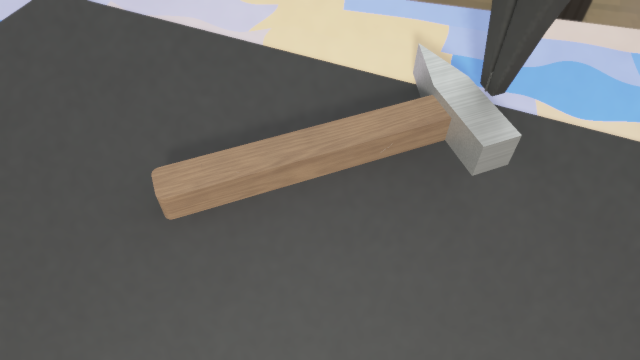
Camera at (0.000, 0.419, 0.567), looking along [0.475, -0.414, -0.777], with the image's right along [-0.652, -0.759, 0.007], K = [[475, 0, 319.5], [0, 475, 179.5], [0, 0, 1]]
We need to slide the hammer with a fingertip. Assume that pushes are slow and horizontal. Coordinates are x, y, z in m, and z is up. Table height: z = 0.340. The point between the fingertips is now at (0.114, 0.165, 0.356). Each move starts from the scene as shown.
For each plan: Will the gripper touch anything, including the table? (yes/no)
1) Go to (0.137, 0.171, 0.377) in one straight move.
no
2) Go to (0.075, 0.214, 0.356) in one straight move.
yes
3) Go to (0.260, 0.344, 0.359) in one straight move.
yes
